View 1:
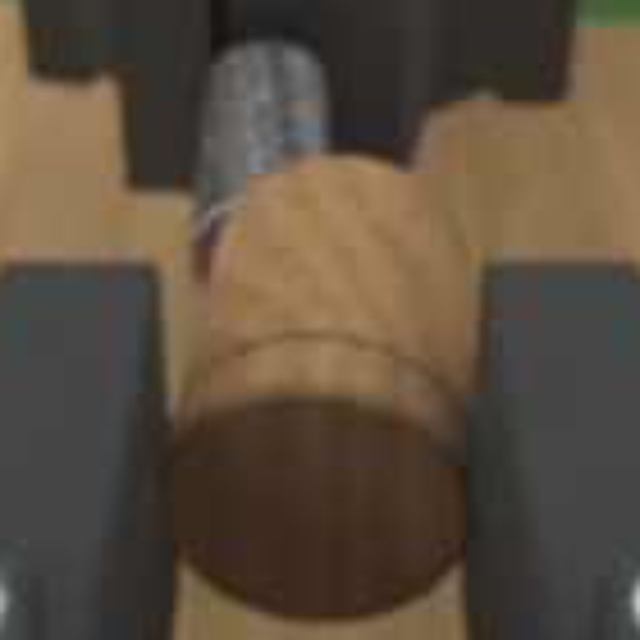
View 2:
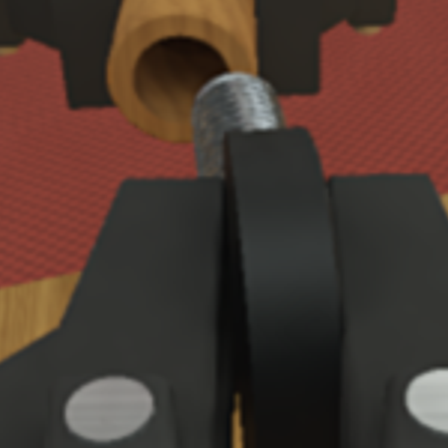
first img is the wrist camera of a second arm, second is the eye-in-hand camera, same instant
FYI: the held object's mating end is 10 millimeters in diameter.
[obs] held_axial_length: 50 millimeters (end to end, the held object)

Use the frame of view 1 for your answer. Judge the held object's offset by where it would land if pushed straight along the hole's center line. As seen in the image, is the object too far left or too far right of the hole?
Too far left

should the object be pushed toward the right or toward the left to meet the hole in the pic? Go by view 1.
toward the right

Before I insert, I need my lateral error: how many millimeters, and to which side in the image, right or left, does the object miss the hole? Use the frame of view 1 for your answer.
5.5 mm, left

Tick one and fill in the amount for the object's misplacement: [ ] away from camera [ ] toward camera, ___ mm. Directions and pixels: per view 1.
Away from camera, 3.0 mm

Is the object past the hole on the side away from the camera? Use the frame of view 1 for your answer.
Yes

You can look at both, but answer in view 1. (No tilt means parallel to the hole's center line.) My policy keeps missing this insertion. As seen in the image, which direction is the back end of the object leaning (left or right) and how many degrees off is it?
Left, 5 degrees
